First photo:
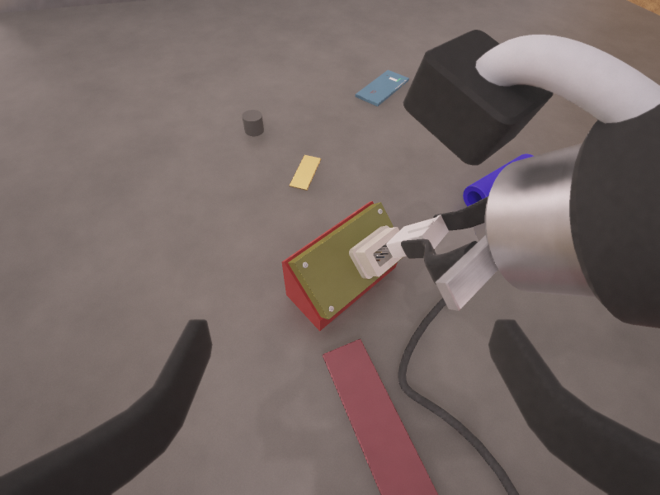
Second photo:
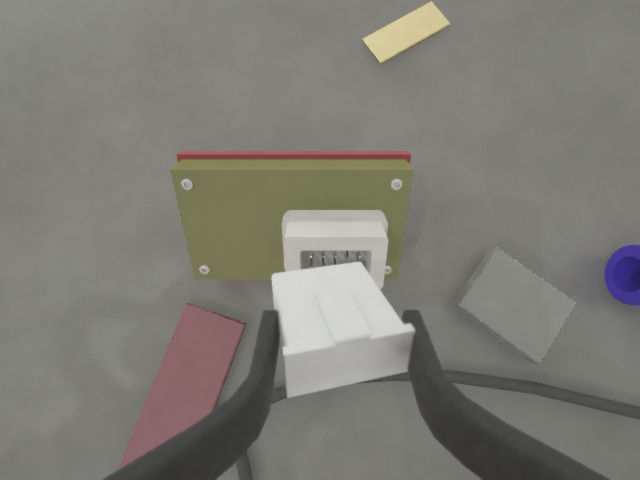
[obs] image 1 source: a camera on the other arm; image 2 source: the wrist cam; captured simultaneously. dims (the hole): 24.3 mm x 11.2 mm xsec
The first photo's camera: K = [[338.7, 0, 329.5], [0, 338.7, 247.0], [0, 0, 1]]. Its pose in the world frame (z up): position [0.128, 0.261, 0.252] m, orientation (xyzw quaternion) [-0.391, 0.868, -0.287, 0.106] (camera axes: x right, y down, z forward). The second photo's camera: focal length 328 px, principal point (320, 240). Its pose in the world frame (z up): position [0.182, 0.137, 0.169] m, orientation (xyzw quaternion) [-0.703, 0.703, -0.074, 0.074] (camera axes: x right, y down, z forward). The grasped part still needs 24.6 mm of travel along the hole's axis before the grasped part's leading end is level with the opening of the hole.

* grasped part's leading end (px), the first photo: (399, 242)
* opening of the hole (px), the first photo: (387, 251)
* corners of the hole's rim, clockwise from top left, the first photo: (372, 253), (395, 235), (402, 248), (379, 267)
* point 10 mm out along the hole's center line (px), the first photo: (397, 250)
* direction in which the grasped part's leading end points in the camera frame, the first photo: [-0.63, 0.18, 0.76]
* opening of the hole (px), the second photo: (335, 264)
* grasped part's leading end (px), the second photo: (317, 284)
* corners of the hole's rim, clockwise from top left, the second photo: (299, 250), (372, 250), (369, 277), (300, 277)
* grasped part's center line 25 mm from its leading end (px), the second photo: (347, 355)
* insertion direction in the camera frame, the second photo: [0.00, -0.48, 0.88]
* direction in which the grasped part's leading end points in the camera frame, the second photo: [-0.24, -0.45, 0.86]
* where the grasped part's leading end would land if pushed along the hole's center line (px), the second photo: (318, 239)
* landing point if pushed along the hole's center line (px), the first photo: (376, 244)

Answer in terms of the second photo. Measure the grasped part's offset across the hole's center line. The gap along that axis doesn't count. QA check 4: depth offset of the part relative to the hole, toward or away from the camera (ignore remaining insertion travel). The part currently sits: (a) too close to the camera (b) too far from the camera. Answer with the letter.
a

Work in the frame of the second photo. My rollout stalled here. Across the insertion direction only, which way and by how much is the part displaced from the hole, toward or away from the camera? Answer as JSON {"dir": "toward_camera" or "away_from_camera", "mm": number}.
{"dir": "toward_camera", "mm": 10.0}

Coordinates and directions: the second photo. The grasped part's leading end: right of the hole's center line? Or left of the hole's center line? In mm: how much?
left, 5.5 mm

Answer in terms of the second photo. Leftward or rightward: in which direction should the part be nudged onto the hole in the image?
Rightward

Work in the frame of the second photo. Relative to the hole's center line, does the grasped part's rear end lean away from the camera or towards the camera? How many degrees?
0°

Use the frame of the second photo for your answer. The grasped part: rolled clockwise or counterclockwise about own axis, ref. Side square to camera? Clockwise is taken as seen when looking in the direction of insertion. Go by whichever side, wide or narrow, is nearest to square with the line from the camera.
clockwise

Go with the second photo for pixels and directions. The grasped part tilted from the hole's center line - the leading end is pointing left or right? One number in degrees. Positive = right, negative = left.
-14

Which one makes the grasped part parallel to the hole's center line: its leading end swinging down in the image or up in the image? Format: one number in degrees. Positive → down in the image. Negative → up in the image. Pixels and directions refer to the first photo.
-8

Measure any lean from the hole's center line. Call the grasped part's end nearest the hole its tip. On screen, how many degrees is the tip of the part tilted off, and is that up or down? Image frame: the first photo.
8°, down
